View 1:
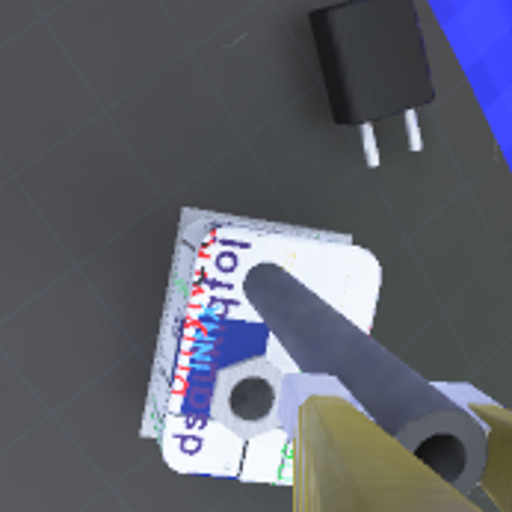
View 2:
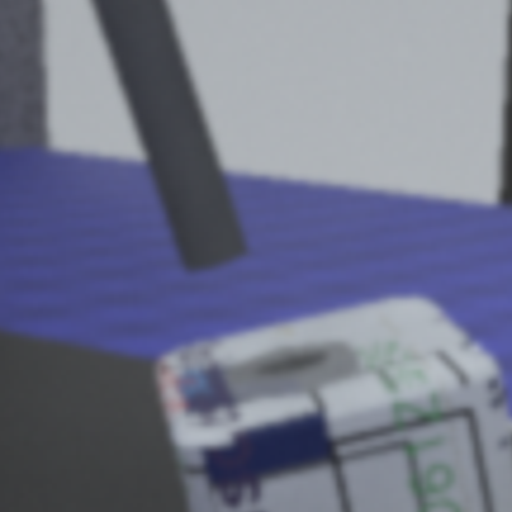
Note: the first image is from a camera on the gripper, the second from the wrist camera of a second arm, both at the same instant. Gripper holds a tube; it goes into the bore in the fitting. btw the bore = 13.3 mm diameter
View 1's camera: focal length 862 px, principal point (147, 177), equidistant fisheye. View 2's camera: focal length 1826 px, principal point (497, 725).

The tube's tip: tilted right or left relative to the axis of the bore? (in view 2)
Right
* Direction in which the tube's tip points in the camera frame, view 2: [0.26, 0.86, 0.44]
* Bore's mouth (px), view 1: (252, 399)
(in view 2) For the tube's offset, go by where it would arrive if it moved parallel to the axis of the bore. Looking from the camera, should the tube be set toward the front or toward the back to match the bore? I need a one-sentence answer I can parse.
It should be set toward the front.
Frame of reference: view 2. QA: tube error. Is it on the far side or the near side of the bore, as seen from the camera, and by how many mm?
Far side, 34 mm
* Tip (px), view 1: (266, 285)
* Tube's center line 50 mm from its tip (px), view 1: (302, 321)
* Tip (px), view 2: (216, 260)
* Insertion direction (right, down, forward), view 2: [0.18, 0.89, 0.42]
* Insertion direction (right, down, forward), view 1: [-0.10, -0.03, 0.99]
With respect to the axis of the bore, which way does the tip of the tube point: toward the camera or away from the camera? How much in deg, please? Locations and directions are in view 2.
Away, 1°
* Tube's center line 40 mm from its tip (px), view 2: (143, 42)
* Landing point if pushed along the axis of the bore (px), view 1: (254, 277)
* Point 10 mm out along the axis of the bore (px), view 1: (260, 409)
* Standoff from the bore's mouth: 14 mm
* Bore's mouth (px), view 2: (289, 361)
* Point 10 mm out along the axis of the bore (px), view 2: (276, 305)
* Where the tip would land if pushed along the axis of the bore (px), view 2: (234, 332)
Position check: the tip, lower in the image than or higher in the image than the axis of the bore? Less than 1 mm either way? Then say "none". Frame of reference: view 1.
Higher
